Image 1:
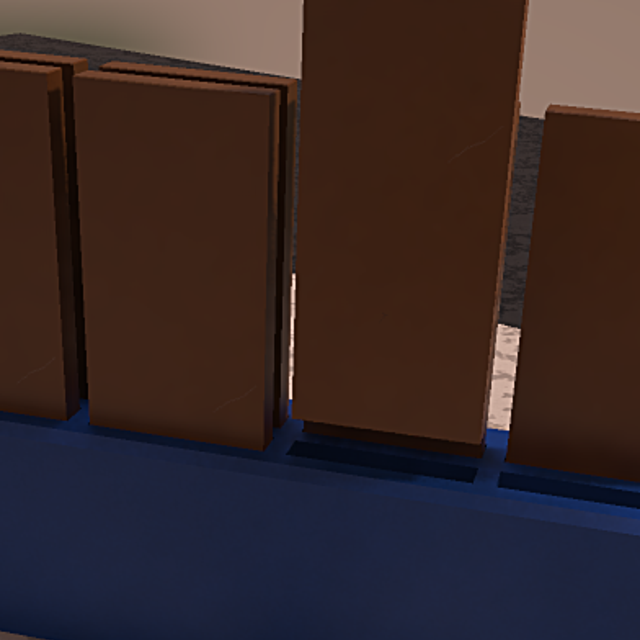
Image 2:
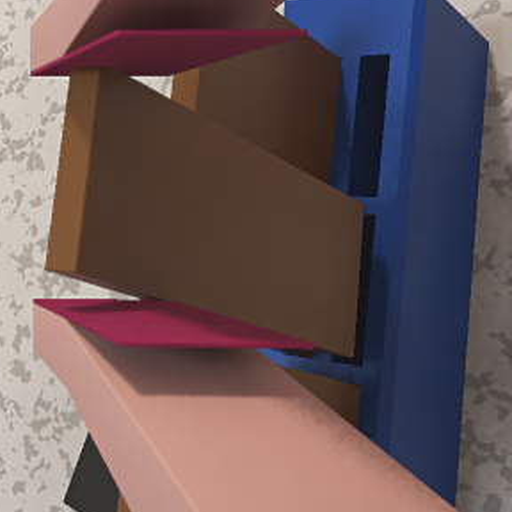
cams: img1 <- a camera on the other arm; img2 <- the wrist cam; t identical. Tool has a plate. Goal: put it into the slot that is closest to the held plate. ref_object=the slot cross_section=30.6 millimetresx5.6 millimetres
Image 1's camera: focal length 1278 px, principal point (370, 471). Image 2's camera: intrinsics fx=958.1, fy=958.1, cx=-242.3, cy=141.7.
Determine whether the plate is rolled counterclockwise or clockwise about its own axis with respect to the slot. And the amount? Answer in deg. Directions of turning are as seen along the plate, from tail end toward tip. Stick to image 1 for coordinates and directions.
1° counterclockwise

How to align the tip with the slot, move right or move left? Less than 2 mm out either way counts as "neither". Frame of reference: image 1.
neither

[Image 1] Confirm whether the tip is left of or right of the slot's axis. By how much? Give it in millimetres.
1 mm right
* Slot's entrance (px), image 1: (381, 461)
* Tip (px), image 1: (387, 425)
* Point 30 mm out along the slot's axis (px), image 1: (393, 281)
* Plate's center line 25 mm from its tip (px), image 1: (397, 272)
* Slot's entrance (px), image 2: (353, 288)
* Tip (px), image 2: (344, 279)
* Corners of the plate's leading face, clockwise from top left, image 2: (336, 204), (364, 204), (353, 357), (325, 354)
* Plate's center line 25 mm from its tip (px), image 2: (288, 255)
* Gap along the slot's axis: 7 mm
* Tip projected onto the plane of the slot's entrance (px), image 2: (358, 284)
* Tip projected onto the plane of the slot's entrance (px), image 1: (385, 464)

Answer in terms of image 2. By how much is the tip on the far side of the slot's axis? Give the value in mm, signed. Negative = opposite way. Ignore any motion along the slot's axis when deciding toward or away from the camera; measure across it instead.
-1
